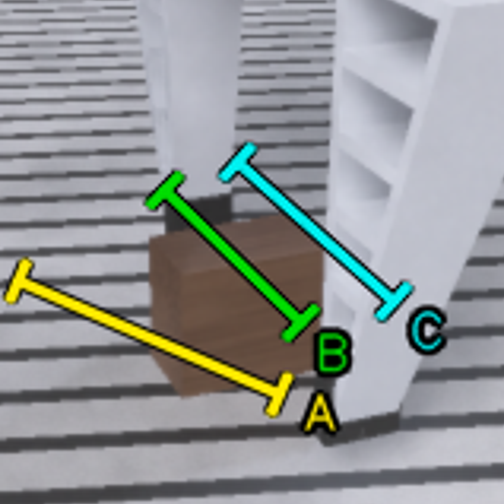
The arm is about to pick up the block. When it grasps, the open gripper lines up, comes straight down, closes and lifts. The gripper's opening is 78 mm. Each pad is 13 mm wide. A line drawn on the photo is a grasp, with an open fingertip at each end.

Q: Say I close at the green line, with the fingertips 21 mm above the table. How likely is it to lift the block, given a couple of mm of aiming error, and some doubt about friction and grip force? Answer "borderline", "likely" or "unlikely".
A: likely
